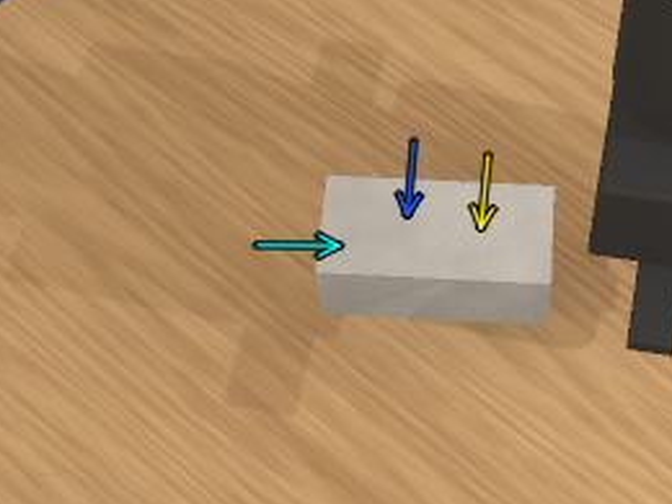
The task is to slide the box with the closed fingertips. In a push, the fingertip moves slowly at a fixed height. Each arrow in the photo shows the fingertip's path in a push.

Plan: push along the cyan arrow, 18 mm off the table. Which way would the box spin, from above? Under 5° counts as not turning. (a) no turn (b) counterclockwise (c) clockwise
a
